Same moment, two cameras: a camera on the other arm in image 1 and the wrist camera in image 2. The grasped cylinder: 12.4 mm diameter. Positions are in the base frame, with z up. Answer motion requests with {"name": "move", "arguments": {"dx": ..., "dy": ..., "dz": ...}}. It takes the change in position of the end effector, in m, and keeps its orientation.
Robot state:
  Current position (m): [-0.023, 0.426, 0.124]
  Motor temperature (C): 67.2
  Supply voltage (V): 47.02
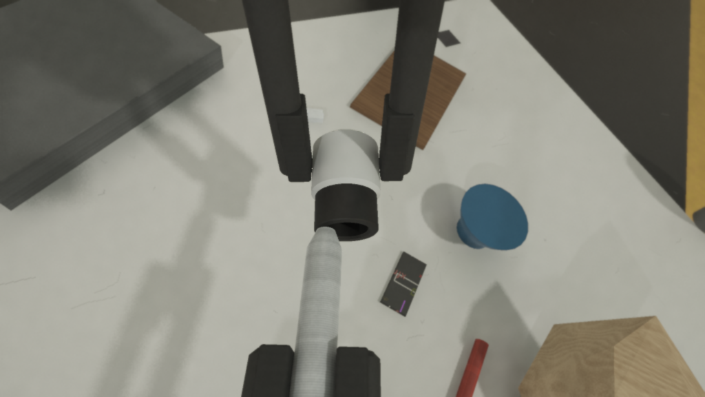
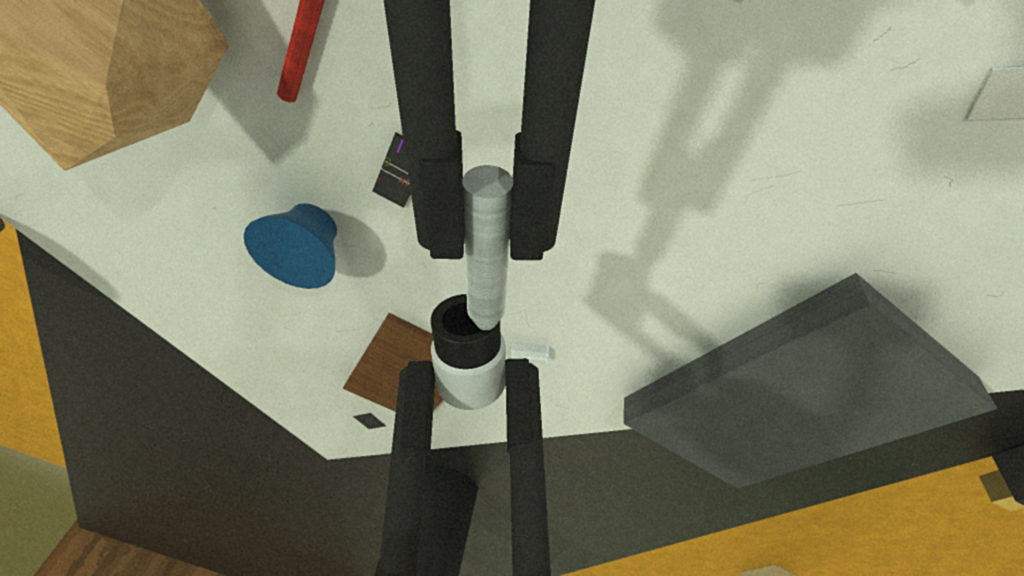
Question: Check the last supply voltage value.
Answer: 47.02 V
